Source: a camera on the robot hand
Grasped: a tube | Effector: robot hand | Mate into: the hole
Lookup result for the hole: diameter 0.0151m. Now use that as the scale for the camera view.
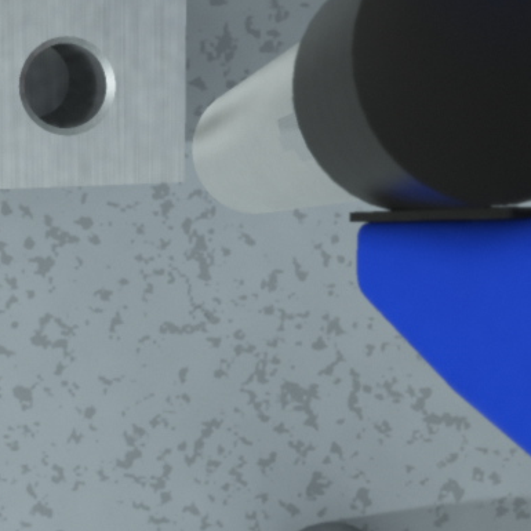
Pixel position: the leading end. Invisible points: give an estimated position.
(253, 150)

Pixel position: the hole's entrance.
(67, 86)

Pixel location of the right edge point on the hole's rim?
(108, 85)

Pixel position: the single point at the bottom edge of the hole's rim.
(68, 128)

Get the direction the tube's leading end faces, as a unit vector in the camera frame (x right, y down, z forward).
[-0.15, 0.00, 0.99]

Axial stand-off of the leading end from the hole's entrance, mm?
Can't tell exactly from nearly end-on: probably 75 to 97 mm. A look from the side would help.

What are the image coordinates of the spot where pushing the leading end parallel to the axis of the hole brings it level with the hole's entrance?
(72, 106)

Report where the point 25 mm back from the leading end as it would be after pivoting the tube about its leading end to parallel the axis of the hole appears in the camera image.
(357, 176)

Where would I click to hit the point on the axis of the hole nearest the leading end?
(246, 119)

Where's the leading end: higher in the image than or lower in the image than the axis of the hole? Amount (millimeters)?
4 mm lower

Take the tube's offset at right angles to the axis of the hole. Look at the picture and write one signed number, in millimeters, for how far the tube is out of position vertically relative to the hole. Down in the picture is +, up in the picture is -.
+4 mm

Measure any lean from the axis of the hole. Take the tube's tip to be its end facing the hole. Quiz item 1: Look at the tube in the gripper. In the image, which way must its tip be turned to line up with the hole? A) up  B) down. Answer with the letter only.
A

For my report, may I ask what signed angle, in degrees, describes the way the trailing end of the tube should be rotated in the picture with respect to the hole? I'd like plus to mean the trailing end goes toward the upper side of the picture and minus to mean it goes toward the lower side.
-10°

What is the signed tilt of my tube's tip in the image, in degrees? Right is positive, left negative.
10°

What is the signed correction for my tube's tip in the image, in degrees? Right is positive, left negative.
-10°

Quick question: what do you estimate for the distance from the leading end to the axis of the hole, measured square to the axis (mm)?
4
